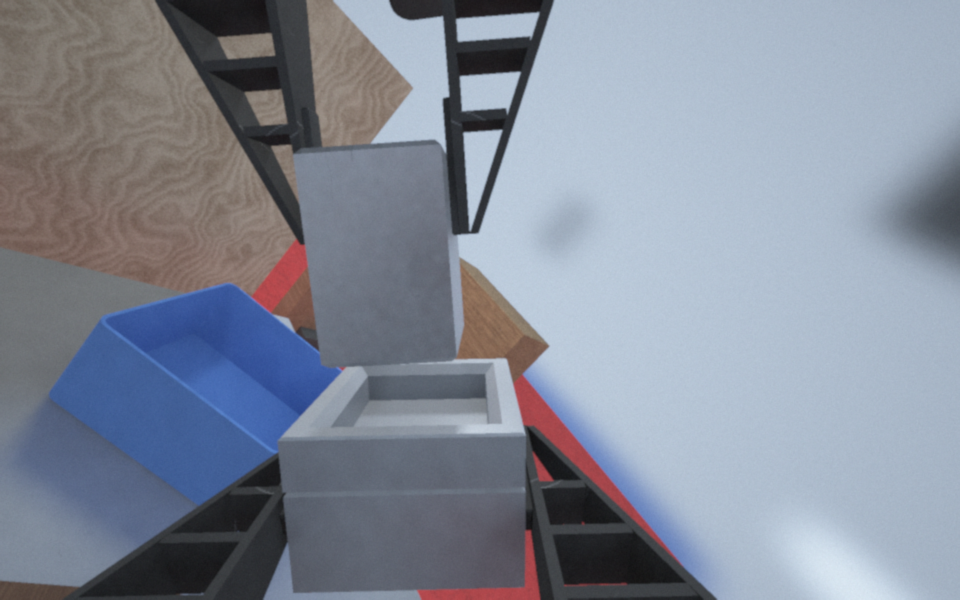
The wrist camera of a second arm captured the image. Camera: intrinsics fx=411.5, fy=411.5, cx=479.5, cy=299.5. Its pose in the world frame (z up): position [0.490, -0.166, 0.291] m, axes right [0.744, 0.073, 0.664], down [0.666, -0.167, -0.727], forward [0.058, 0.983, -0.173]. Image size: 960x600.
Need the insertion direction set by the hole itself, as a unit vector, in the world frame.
[0.68, 0.00, -0.74]

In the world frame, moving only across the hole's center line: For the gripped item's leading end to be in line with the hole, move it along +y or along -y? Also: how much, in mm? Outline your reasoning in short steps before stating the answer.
Move right ≈ 2.6 mm, along [0.71, 0.25, 0.66]
Move farther from the camera ≈ 1.9 mm, along [-0.18, 0.97, -0.17]
y: 2.6 × 0.25 + 1.9 × 0.97 = 2.5 mm
Final answer: 2.5 mm +y

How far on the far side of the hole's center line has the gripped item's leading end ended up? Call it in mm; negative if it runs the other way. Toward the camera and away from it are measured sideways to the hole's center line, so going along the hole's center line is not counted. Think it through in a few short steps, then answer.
Tip at (402, 347), hole at (418, 389)
Gap along the axis ≈ 9.3 mm
Pushed straight in, it lands at (405, 393)
Its miss has a component of 3.7 px closer to the camera
Scale that way ≈ 1.93 px/mm
Offset = 3.7 / 1.93 = 1.9 mm
Final answer: -1.9

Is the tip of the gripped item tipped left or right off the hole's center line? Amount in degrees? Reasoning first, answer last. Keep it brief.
Tip at (402, 347)
30 mm back along its center line: (386, 183)
If it were straight, that would be at (395, 182)
The difference has a component of 8.3 px left
At about 5.79 px/mm, that's 8.3 / 5.79 = 1.4 mm
Its rear end leans asin(1.4 / 30) = 3° that way, so its tip points right
Final answer: 3° right

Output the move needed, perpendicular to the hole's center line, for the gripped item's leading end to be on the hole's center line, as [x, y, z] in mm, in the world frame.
[1.5, 2.5, 1.4]

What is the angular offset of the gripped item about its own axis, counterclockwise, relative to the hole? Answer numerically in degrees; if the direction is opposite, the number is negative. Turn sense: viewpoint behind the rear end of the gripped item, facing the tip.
-2

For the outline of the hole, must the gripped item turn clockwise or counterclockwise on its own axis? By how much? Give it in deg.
2° counterclockwise

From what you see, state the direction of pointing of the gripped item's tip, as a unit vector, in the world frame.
[0.71, 0.01, -0.70]

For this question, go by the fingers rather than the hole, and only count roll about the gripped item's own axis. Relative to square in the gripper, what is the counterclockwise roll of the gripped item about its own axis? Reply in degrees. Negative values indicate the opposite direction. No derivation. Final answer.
0

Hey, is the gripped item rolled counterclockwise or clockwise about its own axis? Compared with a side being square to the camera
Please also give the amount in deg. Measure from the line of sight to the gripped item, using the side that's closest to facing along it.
13° clockwise

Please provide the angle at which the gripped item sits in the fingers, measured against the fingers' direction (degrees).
0

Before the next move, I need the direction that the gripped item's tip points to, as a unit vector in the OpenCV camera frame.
[0.06, 0.98, 0.17]

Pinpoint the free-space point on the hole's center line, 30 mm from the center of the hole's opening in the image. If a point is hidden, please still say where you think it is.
(412, 235)

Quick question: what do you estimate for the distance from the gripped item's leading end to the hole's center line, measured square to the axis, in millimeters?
3.3
